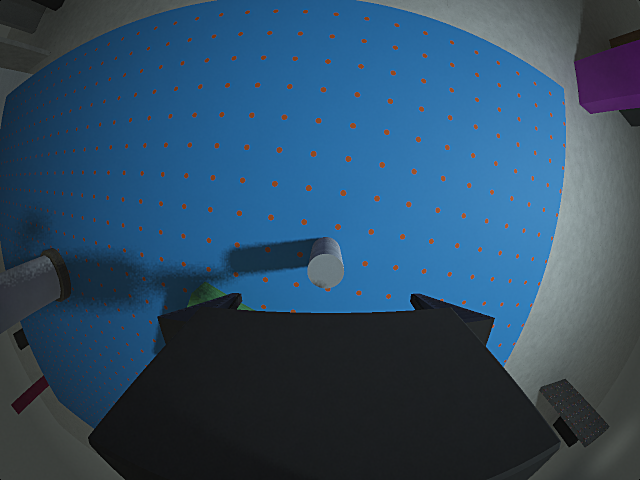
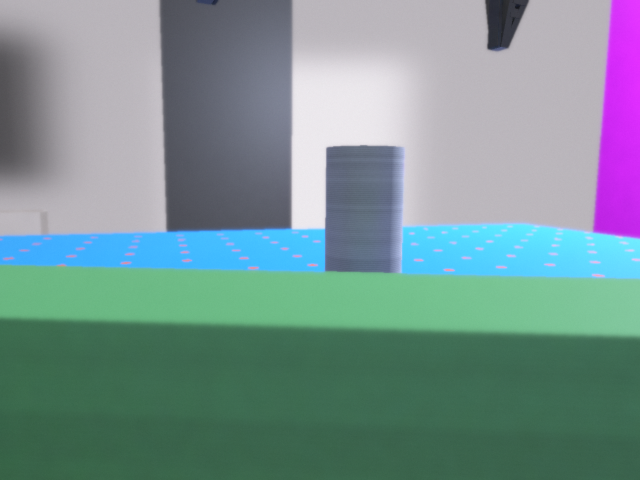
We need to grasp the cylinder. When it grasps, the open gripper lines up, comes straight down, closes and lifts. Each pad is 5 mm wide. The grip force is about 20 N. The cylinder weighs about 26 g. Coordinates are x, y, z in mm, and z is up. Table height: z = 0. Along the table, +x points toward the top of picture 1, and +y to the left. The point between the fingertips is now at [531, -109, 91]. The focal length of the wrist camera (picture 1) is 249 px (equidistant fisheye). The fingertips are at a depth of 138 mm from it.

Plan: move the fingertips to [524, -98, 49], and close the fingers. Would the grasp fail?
Yes.

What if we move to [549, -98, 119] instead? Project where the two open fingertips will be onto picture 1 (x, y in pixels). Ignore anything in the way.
[197, 287] and [409, 291]

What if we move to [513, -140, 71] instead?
[298, 309] and [438, 305]
